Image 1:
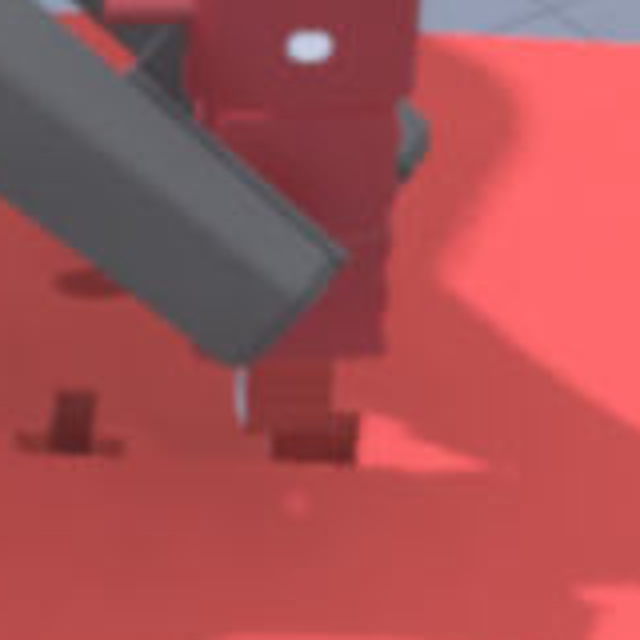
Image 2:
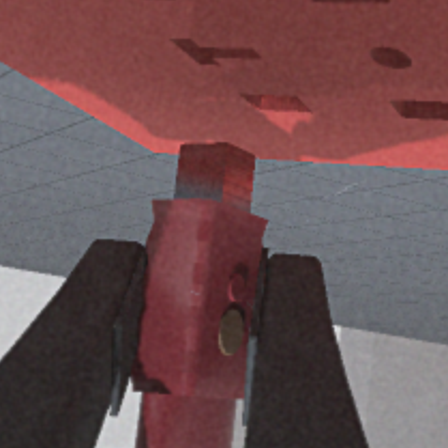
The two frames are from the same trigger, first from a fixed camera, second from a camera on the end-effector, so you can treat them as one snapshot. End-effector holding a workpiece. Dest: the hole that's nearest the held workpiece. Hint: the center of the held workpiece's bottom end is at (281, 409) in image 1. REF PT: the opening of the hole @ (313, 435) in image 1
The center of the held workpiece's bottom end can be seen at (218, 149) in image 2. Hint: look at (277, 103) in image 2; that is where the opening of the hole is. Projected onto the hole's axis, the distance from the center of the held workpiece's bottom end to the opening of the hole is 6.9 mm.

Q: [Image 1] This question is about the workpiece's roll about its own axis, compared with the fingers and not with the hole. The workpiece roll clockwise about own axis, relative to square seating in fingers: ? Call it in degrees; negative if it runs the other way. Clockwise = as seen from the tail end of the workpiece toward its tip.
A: -28
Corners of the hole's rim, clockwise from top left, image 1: (271, 405), (361, 410), (357, 465), (265, 460)
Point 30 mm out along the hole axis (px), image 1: (324, 127)
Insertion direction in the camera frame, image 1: [-0.07, 0.82, 0.57]
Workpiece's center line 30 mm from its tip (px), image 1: (300, 84)
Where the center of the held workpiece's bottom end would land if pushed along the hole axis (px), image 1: (279, 478)
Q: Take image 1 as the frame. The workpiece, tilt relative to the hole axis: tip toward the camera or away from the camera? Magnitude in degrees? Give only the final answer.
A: Toward, 2 deg
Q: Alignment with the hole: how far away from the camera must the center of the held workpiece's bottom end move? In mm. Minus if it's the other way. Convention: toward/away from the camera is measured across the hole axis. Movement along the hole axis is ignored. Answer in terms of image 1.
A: 5.9
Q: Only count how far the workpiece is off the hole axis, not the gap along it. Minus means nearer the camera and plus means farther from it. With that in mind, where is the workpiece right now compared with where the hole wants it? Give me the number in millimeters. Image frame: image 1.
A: -5.9 mm
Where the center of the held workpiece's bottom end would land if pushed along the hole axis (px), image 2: (227, 96)
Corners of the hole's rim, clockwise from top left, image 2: (240, 94), (295, 96), (313, 113), (259, 110)
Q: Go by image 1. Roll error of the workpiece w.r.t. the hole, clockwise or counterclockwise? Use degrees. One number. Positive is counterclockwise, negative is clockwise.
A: 9
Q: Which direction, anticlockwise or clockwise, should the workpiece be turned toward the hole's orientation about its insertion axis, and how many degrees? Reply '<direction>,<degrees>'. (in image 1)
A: clockwise,9
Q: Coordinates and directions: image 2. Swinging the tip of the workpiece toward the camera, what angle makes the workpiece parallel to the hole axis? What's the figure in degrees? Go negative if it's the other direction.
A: 0
